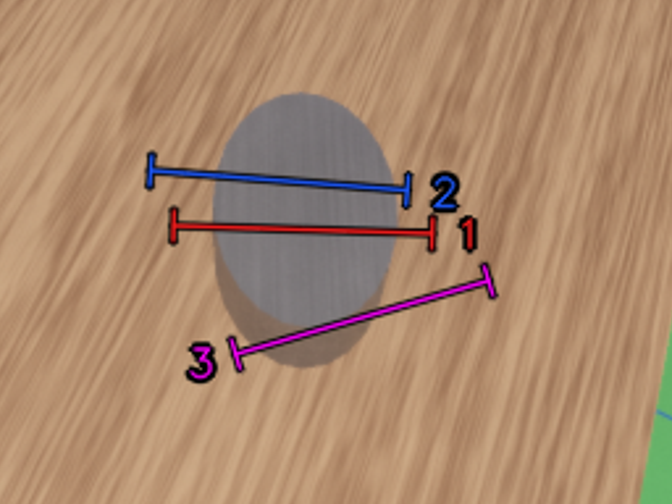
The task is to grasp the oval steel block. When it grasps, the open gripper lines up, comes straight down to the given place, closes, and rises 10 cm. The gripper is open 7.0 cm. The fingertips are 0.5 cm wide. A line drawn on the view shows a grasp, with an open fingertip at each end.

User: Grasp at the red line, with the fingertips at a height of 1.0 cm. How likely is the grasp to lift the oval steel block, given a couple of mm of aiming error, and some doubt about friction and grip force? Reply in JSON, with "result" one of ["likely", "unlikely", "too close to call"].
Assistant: {"result": "likely"}
